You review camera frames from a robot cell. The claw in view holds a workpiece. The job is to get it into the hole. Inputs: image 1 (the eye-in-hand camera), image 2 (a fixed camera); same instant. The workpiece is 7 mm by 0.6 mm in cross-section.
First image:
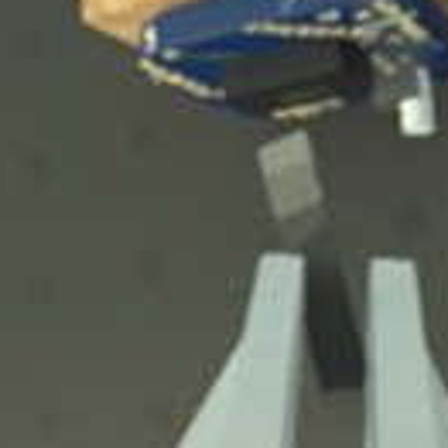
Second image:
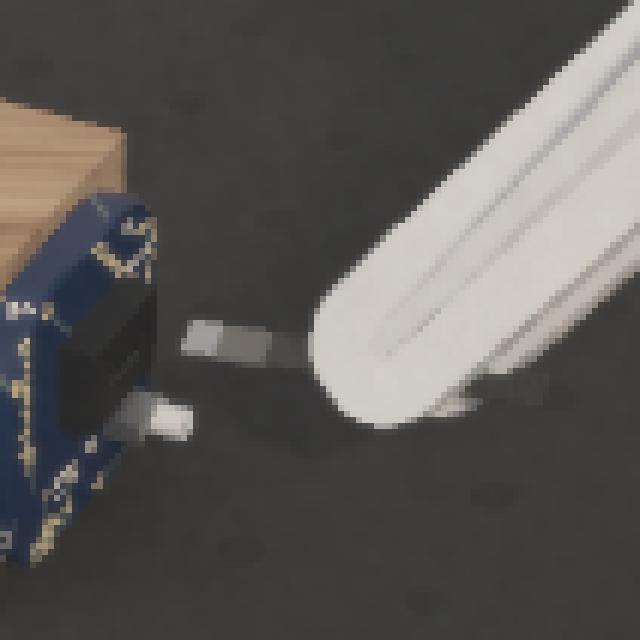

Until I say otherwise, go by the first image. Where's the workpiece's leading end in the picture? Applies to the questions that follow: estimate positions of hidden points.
(281, 140)
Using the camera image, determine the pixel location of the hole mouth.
(299, 94)
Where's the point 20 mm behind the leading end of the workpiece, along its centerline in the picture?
(318, 283)
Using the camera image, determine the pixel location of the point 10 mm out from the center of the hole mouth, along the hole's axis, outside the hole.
(305, 164)
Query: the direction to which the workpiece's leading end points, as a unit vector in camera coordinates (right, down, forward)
[-0.25, -0.93, 0.28]
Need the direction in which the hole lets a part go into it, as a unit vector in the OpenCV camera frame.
[-0.08, -0.98, 0.20]
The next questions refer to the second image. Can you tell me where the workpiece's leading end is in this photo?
(186, 337)
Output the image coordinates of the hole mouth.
(125, 360)
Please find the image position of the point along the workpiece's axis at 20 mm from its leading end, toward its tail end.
(349, 361)
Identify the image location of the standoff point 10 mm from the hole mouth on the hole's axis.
(200, 382)
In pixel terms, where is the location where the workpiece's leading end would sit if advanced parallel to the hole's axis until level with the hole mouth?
(126, 320)
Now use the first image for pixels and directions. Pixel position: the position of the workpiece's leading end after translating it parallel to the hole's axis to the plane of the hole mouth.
(277, 83)
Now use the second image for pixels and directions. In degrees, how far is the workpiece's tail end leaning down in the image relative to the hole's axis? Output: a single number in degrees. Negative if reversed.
-7
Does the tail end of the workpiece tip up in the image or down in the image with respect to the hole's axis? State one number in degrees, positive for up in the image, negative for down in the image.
7
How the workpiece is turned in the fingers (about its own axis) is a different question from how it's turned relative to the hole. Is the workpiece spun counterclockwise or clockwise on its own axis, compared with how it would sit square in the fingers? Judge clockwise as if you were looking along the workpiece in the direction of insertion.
counterclockwise
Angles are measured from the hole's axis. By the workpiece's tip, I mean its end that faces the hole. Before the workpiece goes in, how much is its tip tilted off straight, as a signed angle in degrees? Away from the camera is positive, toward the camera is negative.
-9°
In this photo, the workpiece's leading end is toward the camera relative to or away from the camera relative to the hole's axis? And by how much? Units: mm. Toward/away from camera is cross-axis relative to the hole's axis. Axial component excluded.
3.7 mm toward
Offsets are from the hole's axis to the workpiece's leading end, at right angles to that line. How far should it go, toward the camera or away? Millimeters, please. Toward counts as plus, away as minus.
-3.7 mm
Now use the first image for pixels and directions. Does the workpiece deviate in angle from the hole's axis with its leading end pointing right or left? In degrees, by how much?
10° left
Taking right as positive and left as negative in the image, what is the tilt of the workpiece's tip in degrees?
-10°
